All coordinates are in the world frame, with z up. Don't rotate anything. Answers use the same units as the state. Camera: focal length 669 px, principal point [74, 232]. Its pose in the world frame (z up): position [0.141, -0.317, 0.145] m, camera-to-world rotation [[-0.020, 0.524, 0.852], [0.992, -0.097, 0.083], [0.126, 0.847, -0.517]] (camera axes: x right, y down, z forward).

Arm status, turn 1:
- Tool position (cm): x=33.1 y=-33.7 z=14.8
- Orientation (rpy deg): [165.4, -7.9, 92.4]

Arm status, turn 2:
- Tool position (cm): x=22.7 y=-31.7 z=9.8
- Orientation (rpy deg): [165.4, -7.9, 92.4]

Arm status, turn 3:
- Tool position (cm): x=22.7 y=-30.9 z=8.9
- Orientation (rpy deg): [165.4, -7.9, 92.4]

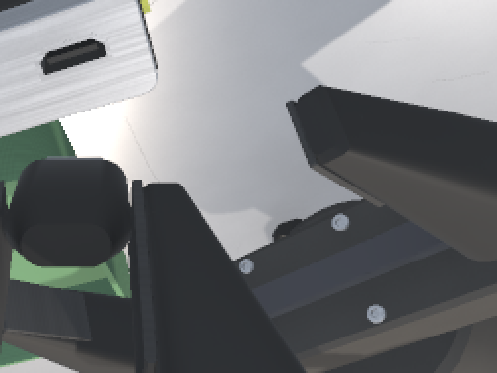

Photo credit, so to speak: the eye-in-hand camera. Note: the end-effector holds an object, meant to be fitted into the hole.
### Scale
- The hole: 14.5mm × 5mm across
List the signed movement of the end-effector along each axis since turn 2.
x=0.0 y=0.8 z=-0.9
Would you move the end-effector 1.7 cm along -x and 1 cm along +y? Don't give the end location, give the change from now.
x=-1.7 y=1.0 z=0.0
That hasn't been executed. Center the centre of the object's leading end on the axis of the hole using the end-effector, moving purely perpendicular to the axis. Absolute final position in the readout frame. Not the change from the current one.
x=22.2 y=-30.9 z=8.7
